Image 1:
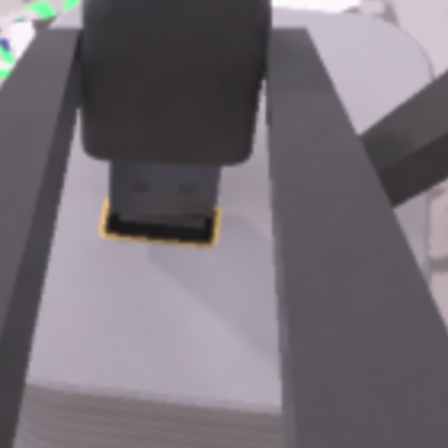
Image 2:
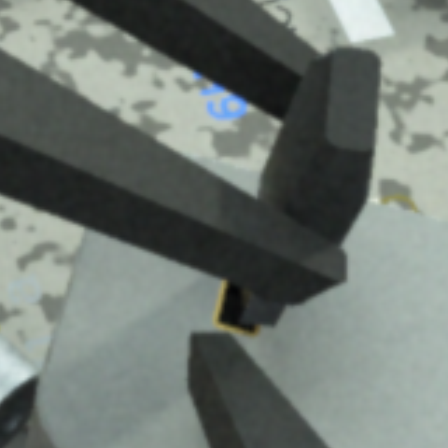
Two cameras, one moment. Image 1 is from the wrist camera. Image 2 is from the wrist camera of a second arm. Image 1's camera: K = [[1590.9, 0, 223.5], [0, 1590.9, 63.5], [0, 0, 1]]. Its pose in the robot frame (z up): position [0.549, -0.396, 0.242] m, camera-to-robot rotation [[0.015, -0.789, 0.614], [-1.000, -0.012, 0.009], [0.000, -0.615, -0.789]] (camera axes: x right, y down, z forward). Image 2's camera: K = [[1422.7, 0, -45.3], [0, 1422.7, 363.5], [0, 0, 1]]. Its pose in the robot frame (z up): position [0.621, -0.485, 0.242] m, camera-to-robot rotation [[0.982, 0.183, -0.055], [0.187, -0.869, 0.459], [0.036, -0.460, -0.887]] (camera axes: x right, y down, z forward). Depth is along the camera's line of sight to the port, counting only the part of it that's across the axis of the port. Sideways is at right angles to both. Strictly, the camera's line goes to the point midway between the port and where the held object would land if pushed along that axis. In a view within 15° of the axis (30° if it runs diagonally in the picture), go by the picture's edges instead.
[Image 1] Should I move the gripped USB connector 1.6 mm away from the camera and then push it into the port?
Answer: Not yet. That move goes the wrong way. Tilt the gripped USB connector's tail end 4° left, pivoting on its tip. Roll it 7° clockwise, as seen from its tail end. Move the gripped USB connector 1.6 mm toward the camera. Then guide it straight in.
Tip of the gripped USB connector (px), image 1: (162,199)
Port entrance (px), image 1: (160,221)
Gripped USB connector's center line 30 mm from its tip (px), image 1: (175,30)
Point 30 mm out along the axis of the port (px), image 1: (151,57)
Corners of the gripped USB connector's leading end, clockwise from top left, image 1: (109,180), (215,184), (215,218), (107,214)
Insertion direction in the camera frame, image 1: [0.00, 0.61, 0.79]
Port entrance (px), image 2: (245,287)
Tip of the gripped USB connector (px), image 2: (261,282)
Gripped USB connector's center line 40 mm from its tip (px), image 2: (352,100)
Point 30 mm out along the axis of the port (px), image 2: (305,145)
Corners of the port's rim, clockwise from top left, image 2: (235,243), (273,253), (254,334), (216,323)
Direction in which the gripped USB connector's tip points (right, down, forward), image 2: [-0.03, 0.40, 0.92]
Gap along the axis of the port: 2.2 mm
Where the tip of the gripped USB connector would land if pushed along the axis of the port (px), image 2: (257,291)
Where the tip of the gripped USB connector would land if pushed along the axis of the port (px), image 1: (163,210)
